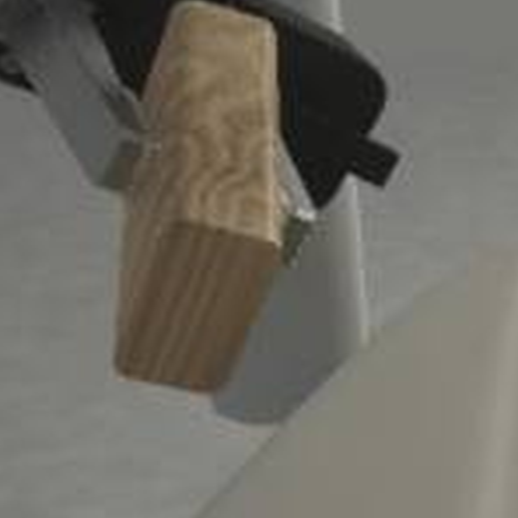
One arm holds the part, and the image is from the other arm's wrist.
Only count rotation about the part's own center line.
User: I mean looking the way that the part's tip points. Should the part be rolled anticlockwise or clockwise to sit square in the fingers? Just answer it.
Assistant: Anticlockwise
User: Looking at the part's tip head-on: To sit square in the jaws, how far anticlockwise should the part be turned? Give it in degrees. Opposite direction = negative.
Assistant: -12
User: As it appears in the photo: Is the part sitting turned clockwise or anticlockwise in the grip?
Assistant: Anticlockwise
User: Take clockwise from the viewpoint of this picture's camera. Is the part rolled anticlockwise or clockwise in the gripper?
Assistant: Anticlockwise
